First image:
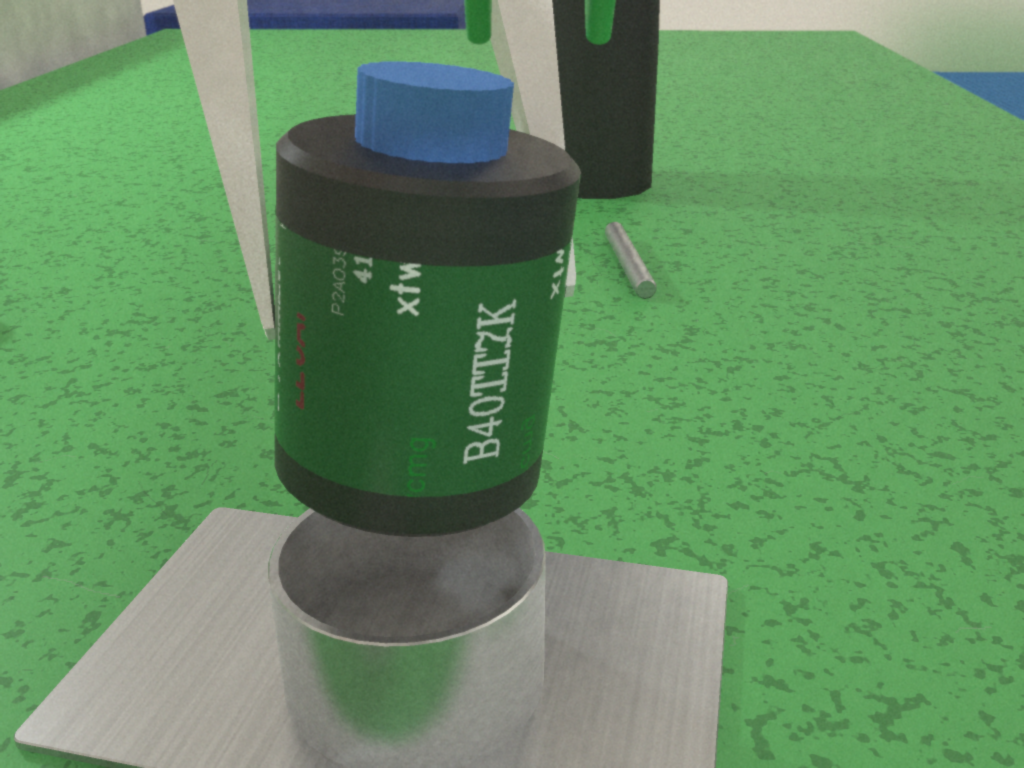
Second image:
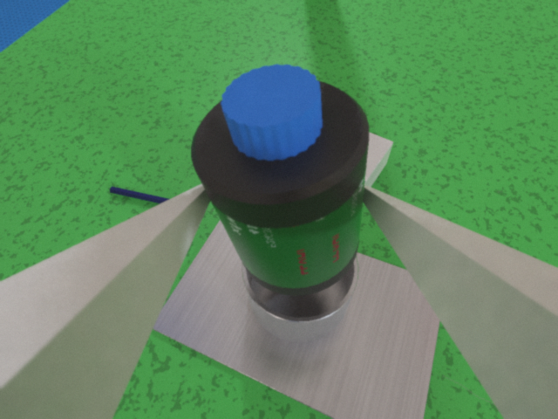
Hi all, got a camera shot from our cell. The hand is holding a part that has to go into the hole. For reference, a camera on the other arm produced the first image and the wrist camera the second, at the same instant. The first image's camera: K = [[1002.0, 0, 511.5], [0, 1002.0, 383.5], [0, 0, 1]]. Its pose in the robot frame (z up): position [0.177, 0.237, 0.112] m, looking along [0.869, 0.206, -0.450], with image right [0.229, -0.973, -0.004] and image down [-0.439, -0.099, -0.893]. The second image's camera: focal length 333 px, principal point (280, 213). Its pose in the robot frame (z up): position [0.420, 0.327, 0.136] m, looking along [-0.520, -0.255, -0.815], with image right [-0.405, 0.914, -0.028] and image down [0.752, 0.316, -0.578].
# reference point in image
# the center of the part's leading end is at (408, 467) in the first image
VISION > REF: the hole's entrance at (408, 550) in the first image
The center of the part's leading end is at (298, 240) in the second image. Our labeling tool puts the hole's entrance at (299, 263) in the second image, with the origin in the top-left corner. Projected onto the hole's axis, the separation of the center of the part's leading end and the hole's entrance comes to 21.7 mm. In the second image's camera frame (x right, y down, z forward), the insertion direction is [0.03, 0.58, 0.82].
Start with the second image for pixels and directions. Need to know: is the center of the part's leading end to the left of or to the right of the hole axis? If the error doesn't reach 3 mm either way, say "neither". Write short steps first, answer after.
Leading end at (298, 240), hole at (299, 263)
Gap along the axis ≈ 21.7 mm
Pushed straight in, it lands at (297, 262)
Its miss has a component of 2.4 px to the left
Scale that way ≈ 1.94 px/mm
Offset = 2.4 / 1.94 = 1.2 mm
So: neither
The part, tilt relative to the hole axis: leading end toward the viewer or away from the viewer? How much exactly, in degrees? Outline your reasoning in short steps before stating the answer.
Leading end at (298, 240)
50 mm back along its center line: (284, 167)
If it were straight, that would be at (300, 166)
The difference has a component of 0.9 px toward the viewer
At about 2.15 px/mm, that's 0.9 / 2.15 = 0.4 mm
Its rear end leans asin(0.4 / 50) = 0° that way
So: 0°
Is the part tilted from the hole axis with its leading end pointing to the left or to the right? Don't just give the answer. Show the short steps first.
Leading end at (298, 240)
50 mm back along its center line: (284, 167)
If it were straight, that would be at (300, 166)
The difference has a component of 16.3 px to the left
At about 2.93 px/mm, that's 16.3 / 2.93 = 5.6 mm
Its rear end leans asin(5.6 / 50) = 6° that way, so its leading end points to the right
So: right
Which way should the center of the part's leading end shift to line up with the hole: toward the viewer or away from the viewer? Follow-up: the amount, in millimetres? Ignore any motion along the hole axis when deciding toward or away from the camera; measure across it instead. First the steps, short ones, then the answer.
The second image: leading end at (298, 240), hole at (299, 263)
The first image: leading end at (408, 467), hole at (408, 550)
Let g be the gap along the axis, d the offset away from the second image's camera, and s the offset to the right in the second image
s ≈ -1.2 mm
In the second image it looks 10.4 mm out along the axis: 0.45 g + 0.89 d + 0.01 s = 10.4
In the first image it looks 17.1 mm out along the axis: 0.81 g - 0.59 d = 17.1
Solving: g = 21.7 mm, d = 0.7 mm
So: 0.7 mm toward
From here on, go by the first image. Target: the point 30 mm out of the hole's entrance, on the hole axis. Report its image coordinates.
(400, 431)
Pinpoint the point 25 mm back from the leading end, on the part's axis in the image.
(416, 358)
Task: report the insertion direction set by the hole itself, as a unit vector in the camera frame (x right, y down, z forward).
[0.00, 0.89, 0.45]
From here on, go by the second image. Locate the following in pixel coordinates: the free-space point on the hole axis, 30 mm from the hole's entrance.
(301, 232)
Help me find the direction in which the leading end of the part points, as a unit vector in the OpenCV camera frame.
[0.14, 0.57, 0.81]
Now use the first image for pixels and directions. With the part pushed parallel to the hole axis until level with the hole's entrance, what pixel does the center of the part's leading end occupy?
(413, 552)
